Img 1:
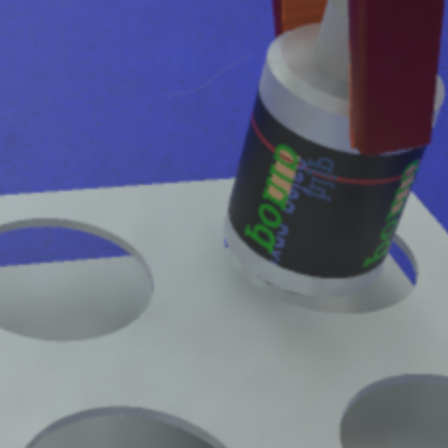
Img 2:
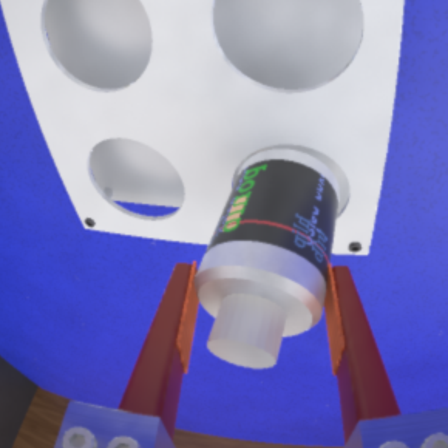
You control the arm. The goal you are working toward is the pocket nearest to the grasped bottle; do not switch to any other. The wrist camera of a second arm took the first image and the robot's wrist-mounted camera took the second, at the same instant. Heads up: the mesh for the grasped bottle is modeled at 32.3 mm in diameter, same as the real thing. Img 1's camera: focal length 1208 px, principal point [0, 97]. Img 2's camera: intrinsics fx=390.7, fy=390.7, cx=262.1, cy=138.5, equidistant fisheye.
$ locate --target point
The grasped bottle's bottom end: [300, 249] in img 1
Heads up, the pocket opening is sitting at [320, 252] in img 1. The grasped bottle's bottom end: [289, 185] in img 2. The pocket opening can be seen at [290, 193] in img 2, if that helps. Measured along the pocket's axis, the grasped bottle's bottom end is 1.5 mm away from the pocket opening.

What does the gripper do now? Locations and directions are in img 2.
Swing the grasped bottle's back end 4.9 degrees right and 2.6 degrees toward the camera, pivoting on its leading end. Move the grasped bottle 5 mm away from the camera. Then slide it straight in.
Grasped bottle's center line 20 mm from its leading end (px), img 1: [324, 171]
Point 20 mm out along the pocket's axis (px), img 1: [337, 170]
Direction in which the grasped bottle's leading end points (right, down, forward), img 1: [-0.09, 0.82, 0.56]
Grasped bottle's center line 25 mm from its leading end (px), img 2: [272, 247]
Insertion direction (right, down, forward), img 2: [0.15, -0.56, 0.81]
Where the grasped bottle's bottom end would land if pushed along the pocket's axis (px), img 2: [289, 182]
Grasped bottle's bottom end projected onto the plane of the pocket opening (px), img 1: [299, 254]

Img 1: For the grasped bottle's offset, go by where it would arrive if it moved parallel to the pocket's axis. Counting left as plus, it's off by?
4 mm

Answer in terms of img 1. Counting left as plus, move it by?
-4 mm
